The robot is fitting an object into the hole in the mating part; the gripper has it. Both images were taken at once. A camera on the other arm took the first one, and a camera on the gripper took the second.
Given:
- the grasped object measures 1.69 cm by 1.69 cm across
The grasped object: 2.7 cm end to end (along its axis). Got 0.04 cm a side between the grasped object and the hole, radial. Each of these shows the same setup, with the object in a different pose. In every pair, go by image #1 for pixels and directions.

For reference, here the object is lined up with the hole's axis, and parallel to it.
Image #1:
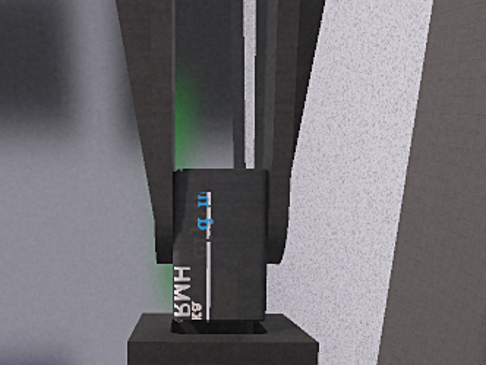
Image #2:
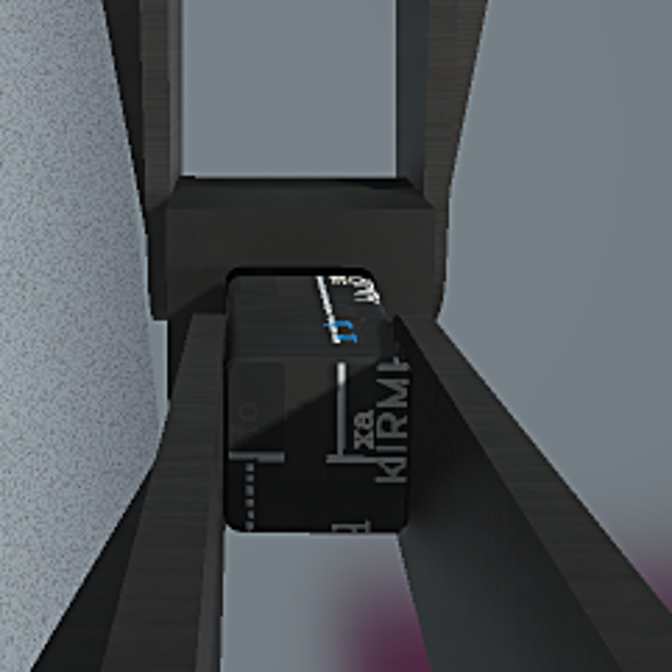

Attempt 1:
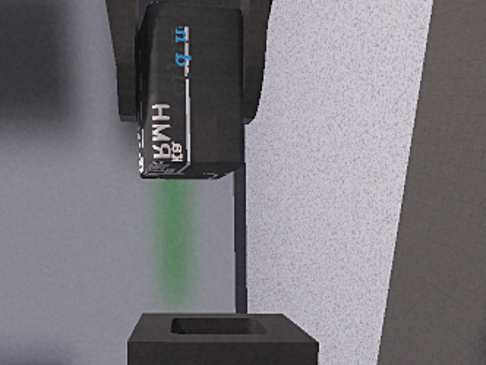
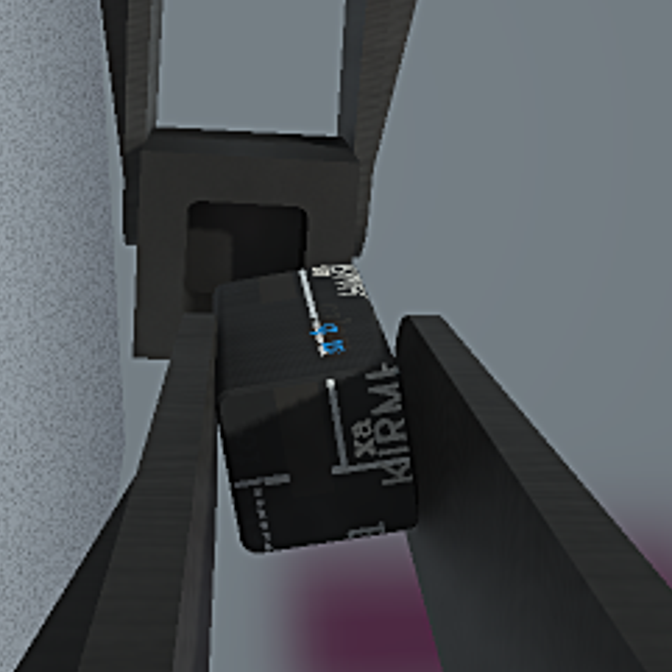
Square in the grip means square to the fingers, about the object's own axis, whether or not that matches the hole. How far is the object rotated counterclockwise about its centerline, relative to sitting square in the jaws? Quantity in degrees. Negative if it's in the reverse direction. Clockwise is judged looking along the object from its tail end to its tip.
10
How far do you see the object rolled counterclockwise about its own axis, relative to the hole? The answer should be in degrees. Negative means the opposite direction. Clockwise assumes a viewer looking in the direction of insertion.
13
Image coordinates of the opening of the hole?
(216, 325)

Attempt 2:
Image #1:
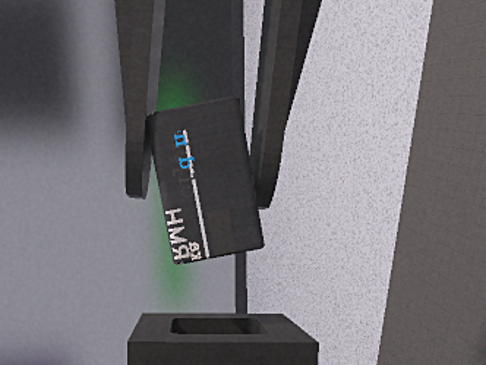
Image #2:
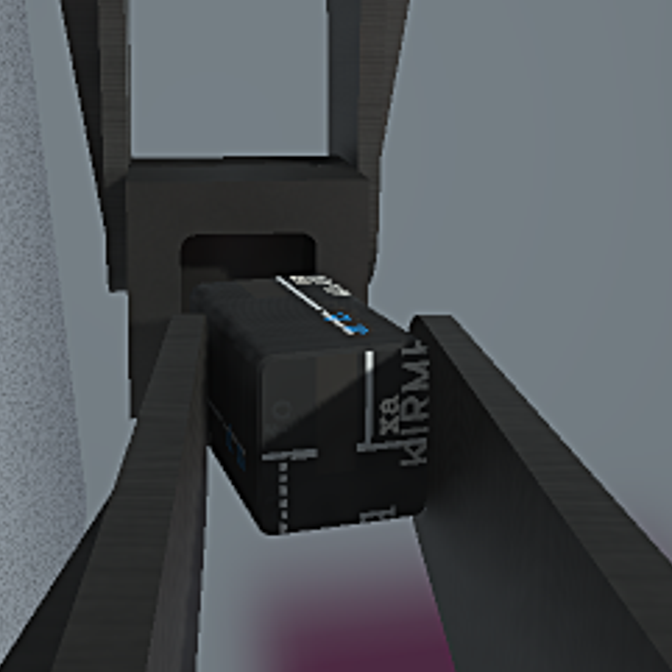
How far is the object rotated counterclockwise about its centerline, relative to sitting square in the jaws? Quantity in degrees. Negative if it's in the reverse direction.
0
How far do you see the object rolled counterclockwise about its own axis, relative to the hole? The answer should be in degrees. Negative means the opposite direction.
0
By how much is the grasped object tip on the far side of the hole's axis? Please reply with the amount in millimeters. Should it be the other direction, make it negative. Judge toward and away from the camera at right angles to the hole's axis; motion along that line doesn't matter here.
1.7
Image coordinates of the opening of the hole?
(216, 325)

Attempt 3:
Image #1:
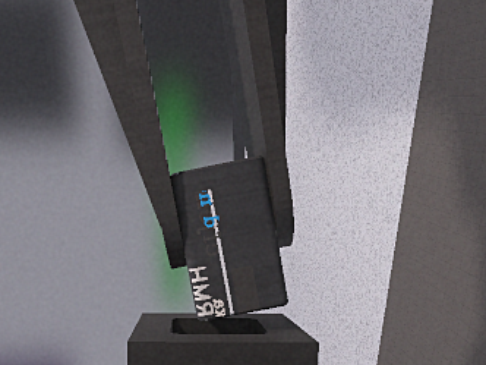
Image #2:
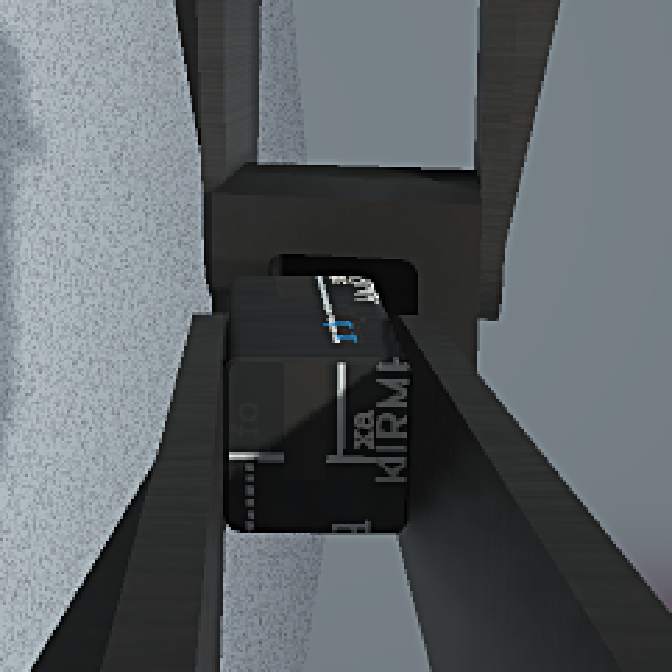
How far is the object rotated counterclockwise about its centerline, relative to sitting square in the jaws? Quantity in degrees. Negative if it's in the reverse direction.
0
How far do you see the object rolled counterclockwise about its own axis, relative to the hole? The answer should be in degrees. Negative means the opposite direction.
0
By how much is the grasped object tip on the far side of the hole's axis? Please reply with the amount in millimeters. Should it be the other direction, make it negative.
1.5
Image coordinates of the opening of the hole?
(216, 325)

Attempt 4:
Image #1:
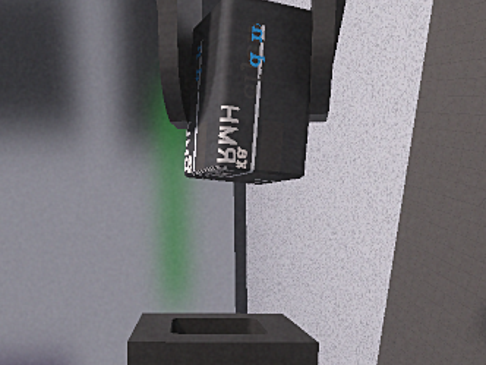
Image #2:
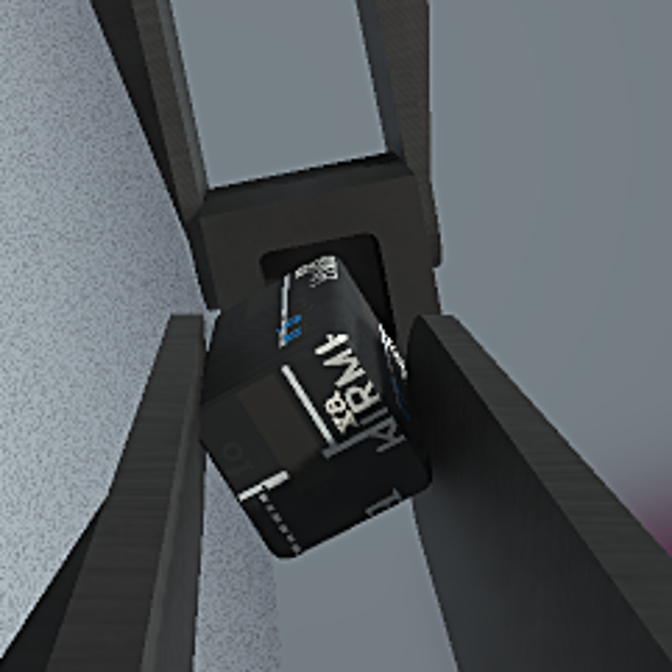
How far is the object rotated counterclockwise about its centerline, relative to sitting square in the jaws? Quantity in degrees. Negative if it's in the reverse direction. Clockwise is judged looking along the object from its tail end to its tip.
32
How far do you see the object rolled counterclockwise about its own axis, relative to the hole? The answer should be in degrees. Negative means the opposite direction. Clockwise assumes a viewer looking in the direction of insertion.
20
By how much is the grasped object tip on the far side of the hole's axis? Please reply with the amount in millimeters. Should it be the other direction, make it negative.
-3.9
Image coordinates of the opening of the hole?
(216, 325)

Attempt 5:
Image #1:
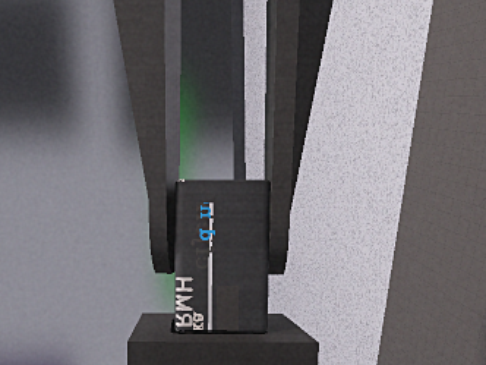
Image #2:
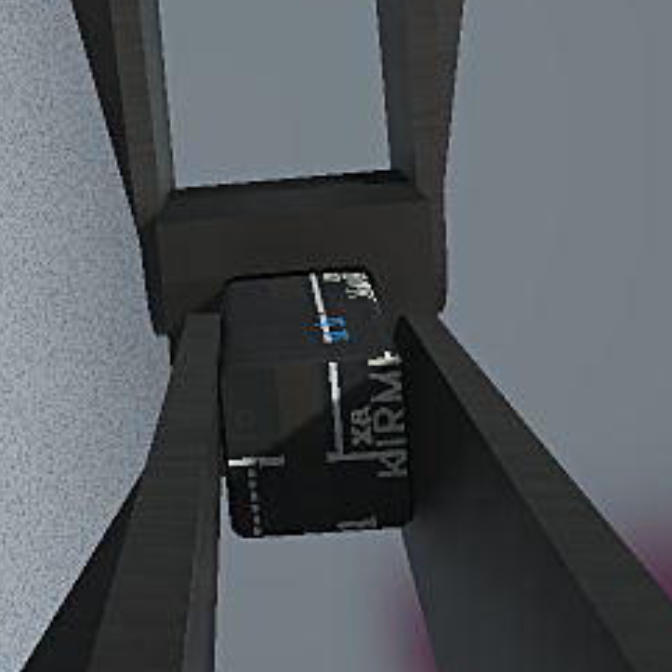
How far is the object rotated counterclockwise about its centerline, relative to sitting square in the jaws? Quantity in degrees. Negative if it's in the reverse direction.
5
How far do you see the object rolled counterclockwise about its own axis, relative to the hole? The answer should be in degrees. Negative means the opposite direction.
0
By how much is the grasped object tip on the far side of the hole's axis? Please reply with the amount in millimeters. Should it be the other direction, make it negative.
0.1
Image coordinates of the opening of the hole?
(216, 325)
